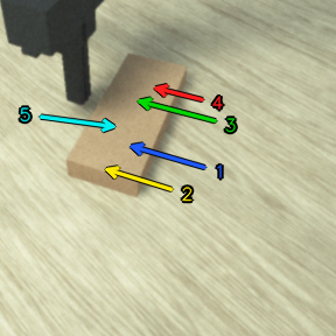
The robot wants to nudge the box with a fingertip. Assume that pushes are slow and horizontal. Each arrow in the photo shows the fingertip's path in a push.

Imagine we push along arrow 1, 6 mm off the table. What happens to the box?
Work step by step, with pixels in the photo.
The push goes from (204, 167) to (132, 146).
In the photo, it goes mostly left.
The center of mass is at (132, 116).
The push's line passes below the center of mass.
Pushing left, below the center of mass, turns it clockwise.
Answer: It slides, and turns clockwise by about 20° (seen from above).
